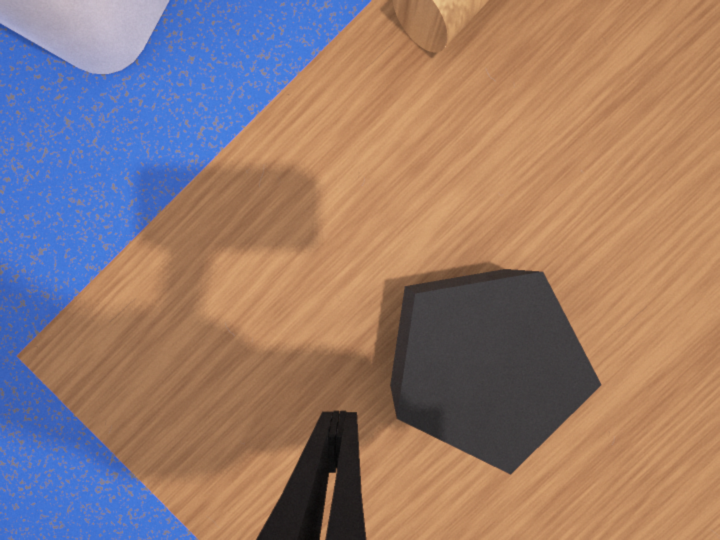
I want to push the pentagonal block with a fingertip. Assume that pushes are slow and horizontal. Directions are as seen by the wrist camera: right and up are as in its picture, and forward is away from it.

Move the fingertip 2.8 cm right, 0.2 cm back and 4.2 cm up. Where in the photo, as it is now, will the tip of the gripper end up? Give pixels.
(411, 318)

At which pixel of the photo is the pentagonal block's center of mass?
(478, 356)

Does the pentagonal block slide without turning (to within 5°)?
No
